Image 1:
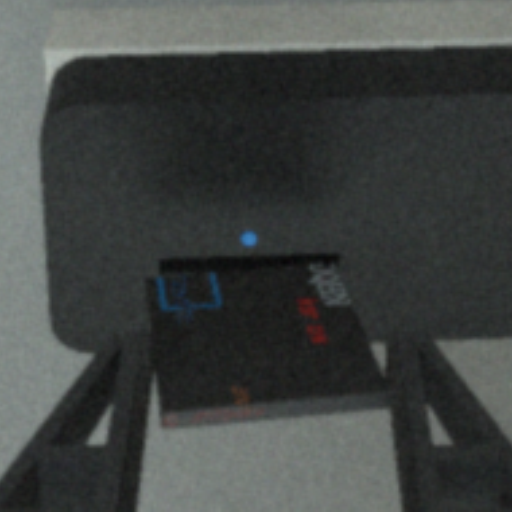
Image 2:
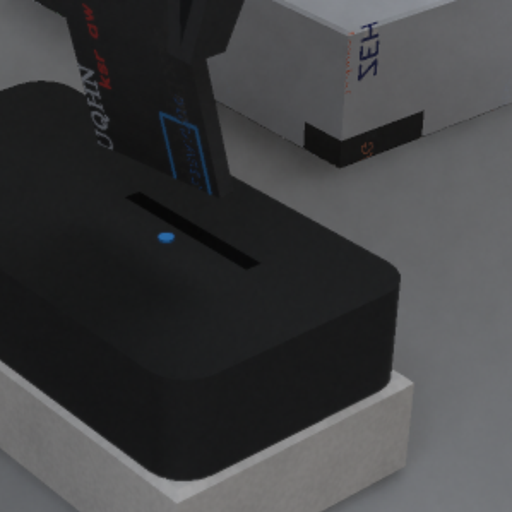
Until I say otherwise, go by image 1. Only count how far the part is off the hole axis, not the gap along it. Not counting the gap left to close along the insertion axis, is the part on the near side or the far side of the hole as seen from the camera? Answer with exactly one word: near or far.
near
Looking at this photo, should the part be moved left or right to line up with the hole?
It should be moved right.
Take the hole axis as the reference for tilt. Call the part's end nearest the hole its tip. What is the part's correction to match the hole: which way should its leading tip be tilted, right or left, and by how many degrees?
Right, 5.5 degrees
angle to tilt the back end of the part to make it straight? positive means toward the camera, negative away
-10.7°
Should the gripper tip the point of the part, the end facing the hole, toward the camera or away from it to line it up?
Toward the camera
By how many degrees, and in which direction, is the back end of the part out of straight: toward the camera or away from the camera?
10.7°, toward the camera
